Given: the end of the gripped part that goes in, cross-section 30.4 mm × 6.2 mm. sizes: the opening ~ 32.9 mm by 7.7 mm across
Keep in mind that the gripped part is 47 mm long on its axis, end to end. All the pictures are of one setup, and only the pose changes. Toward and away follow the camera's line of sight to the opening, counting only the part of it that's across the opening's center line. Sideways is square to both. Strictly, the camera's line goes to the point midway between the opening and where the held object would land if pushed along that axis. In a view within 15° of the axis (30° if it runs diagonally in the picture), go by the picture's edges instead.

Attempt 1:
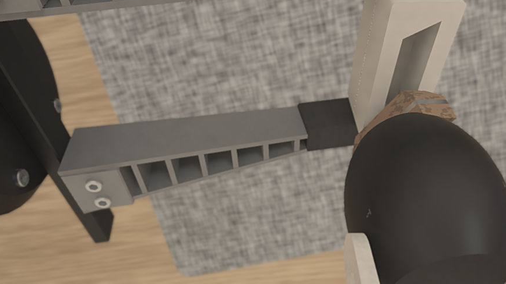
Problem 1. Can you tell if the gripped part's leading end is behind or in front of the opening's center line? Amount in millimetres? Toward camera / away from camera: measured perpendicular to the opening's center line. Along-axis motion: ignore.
behind, 7.4 mm
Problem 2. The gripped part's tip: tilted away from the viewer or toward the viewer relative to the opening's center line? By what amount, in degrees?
0°
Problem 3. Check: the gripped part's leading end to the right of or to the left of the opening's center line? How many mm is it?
left, 8.5 mm
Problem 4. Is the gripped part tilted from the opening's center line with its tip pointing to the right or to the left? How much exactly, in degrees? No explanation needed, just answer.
0°
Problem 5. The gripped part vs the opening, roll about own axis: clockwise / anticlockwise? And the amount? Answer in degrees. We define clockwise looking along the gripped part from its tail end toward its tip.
clockwise, 30°

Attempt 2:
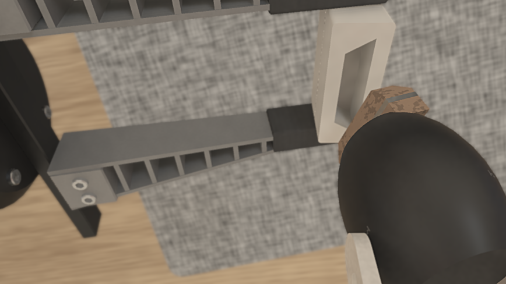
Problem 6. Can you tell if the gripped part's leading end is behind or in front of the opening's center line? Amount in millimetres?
behind, 2.1 mm
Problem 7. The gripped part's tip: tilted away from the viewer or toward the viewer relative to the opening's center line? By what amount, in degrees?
toward, 4°
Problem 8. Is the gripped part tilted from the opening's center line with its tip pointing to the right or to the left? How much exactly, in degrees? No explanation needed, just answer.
left, 9°
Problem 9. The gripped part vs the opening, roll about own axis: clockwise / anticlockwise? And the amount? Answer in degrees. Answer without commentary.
clockwise, 20°

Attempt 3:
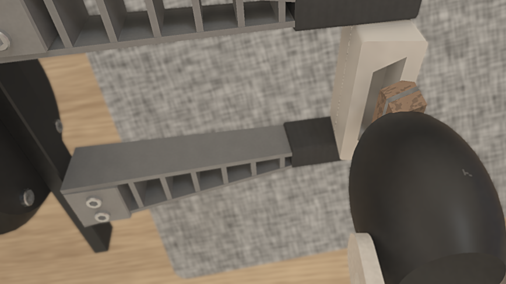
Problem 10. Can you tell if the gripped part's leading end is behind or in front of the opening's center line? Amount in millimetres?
0.0 mm
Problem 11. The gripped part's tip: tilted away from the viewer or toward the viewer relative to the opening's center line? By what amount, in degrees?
0°
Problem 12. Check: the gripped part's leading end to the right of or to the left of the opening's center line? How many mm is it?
0.0 mm
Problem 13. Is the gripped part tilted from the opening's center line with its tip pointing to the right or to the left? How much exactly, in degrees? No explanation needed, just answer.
0°
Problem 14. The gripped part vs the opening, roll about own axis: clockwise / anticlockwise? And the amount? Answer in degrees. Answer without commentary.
0°

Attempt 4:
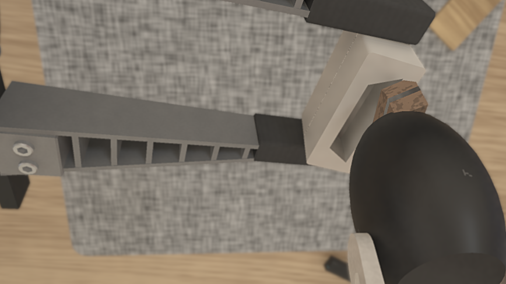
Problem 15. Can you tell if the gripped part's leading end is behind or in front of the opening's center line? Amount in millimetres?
in front, 0.6 mm
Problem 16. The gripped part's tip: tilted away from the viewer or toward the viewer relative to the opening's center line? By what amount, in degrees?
0°
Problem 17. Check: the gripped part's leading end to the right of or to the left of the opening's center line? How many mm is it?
right, 6.3 mm
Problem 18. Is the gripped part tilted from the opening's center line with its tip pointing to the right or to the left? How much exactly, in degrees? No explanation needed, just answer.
0°
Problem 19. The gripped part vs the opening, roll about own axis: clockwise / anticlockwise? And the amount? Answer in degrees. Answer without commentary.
anticlockwise, 18°

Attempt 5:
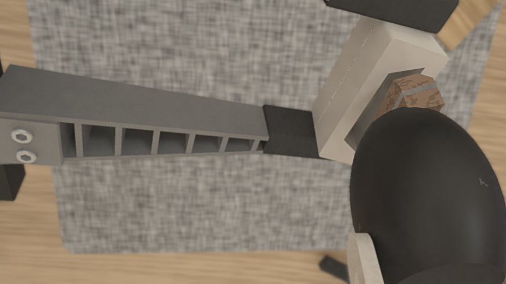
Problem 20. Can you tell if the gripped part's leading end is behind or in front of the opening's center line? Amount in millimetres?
in front, 1.1 mm
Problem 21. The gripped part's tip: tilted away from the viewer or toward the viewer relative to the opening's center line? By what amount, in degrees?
toward, 4°
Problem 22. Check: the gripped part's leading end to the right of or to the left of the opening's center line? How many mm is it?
right, 3.3 mm
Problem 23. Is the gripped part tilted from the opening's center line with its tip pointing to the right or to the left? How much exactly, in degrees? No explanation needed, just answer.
right, 4°
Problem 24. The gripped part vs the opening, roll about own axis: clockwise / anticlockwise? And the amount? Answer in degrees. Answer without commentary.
anticlockwise, 12°

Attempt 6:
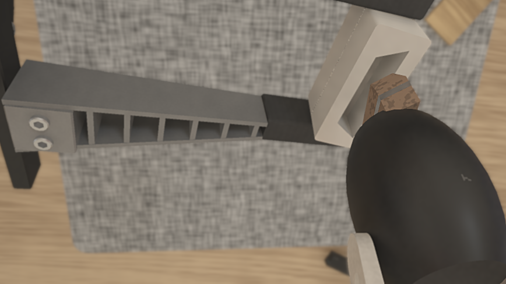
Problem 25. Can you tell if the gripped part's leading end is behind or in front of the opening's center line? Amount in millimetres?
in front, 2.1 mm
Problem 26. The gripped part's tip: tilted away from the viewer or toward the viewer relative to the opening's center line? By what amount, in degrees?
toward, 6°
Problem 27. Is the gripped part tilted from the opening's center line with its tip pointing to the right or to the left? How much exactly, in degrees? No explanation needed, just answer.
left, 2°
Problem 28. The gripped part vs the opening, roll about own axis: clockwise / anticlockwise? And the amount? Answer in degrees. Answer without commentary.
anticlockwise, 21°

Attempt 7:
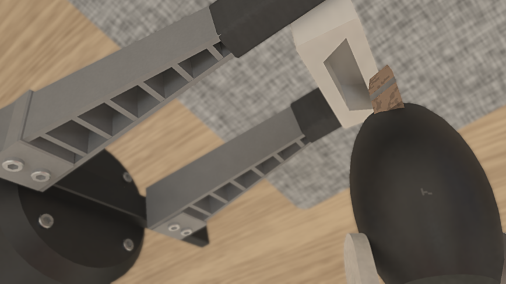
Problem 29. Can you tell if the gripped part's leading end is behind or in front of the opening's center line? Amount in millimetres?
in front, 0.1 mm
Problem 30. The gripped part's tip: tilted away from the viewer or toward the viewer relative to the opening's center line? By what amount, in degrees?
away, 4°
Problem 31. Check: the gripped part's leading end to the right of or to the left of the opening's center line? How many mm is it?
right, 7.7 mm
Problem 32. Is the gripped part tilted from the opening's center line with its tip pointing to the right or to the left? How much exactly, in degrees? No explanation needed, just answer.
right, 5°
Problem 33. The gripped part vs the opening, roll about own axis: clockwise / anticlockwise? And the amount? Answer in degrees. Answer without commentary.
0°
